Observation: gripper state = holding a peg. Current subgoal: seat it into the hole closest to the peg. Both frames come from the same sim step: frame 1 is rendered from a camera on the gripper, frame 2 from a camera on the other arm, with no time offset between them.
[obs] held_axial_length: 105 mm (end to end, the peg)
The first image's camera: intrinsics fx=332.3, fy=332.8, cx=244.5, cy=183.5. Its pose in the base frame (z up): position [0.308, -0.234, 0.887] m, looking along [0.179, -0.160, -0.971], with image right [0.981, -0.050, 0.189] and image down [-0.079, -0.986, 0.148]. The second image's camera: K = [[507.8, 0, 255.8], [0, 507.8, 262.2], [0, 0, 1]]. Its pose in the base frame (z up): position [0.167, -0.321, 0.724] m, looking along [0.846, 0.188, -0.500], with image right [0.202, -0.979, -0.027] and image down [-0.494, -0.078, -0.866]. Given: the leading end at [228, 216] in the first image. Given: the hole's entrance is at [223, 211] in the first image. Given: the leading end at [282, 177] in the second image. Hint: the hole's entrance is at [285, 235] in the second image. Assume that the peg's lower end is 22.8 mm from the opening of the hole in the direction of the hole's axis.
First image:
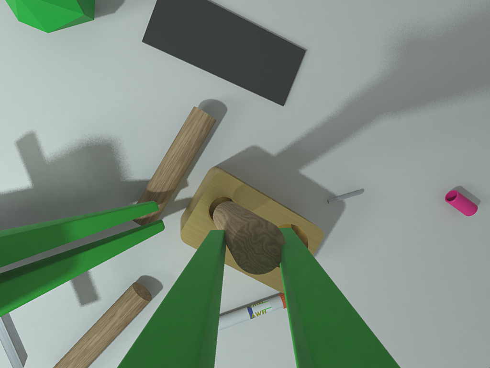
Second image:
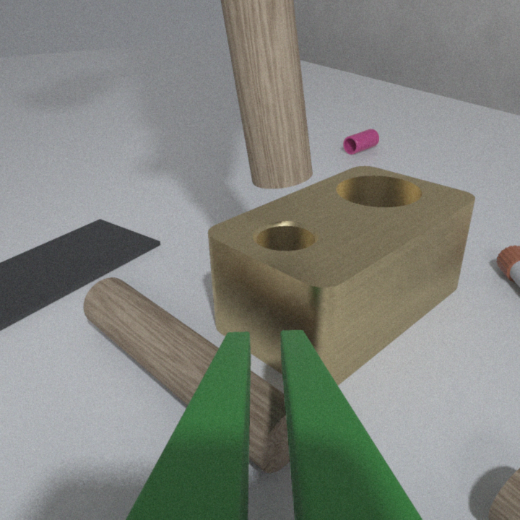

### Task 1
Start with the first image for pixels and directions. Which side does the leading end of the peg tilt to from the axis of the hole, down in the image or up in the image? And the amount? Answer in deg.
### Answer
8° down
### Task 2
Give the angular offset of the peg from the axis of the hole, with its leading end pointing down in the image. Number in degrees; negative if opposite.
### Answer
8
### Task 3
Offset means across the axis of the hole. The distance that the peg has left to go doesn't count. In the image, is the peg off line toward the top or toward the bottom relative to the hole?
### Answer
Toward the top
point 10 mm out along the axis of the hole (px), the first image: [225, 214]
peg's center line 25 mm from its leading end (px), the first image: [232, 221]
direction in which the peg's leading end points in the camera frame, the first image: [-0.17, -0.02, 0.99]
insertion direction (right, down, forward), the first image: [-0.19, -0.15, 0.97]
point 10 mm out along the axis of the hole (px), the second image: [285, 210]
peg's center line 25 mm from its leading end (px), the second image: [272, 106]
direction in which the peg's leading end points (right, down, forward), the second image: [0.16, 0.86, 0.48]
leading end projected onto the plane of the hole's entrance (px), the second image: [282, 234]
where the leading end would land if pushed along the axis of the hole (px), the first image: [224, 209]
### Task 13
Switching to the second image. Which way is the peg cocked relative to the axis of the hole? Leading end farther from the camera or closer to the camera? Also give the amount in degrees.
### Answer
0°
